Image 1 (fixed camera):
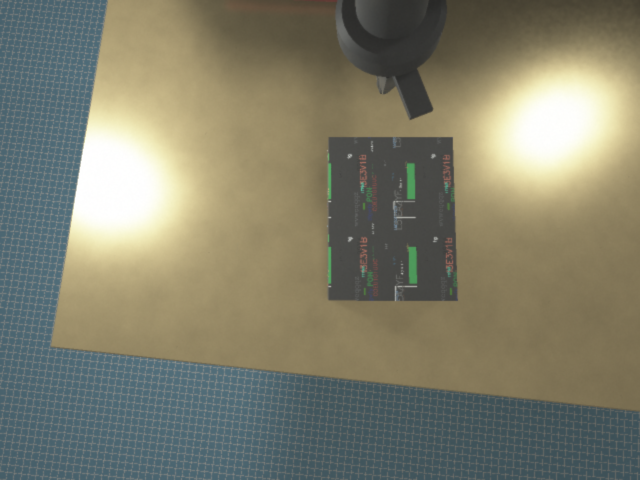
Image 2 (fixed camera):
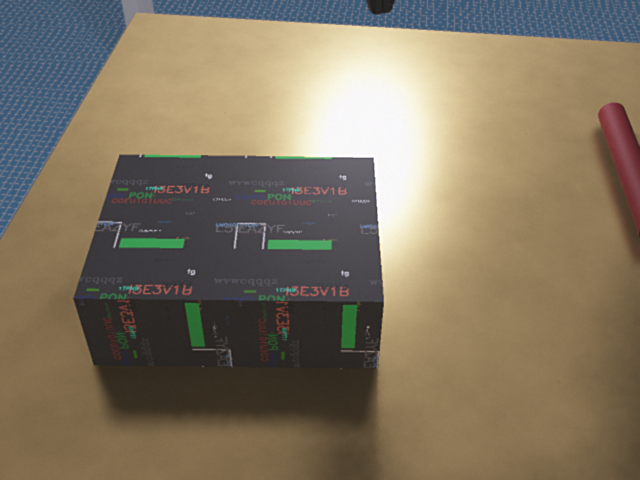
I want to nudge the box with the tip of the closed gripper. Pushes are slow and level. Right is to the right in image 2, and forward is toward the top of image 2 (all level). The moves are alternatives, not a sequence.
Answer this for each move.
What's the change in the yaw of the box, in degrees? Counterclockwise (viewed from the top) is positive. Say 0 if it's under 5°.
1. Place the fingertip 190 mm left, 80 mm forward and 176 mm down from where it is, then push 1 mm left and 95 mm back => 23
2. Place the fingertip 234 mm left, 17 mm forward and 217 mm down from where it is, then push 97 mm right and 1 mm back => -20
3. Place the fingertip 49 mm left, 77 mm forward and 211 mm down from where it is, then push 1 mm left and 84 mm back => -15
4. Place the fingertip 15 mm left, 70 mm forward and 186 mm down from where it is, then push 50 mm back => -11
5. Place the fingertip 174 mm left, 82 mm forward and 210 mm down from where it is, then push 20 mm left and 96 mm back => 24
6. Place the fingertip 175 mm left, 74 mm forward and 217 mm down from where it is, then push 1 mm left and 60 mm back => 14
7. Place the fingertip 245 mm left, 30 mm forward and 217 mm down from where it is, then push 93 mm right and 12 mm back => -15
